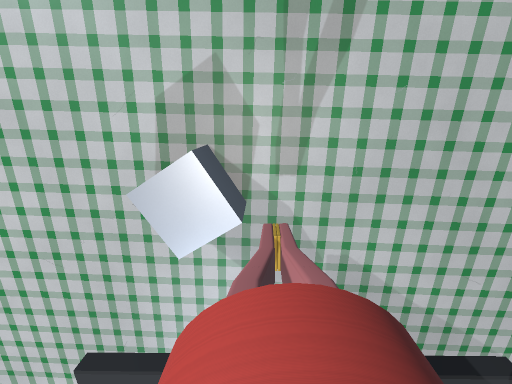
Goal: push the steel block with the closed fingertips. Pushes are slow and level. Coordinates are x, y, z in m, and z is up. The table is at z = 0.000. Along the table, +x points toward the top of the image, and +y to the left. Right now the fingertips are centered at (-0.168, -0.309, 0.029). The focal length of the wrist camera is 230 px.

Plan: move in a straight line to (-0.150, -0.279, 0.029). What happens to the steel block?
It slides, and turns counterclockwise by about 15° (seen from above).

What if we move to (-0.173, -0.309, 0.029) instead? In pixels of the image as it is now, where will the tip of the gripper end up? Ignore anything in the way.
(275, 246)

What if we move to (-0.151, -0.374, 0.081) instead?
(471, 270)

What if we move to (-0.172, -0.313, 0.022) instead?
(280, 239)

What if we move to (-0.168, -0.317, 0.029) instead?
(289, 239)
